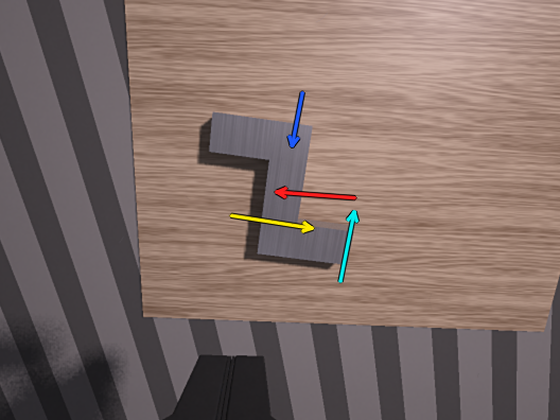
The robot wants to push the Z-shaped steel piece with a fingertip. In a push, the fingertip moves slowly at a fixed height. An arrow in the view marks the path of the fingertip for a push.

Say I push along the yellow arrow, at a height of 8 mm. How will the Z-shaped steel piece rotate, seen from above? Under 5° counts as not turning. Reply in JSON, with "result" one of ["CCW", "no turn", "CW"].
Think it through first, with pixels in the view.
The push goes from [231, 215] to [311, 228].
In the view, it goes mostly right.
The center of mass is at [283, 190].
The push's line passes below the center of mass.
Pushing right, below the center of mass, turns it counterclockwise.
Answer: {"result": "CCW"}
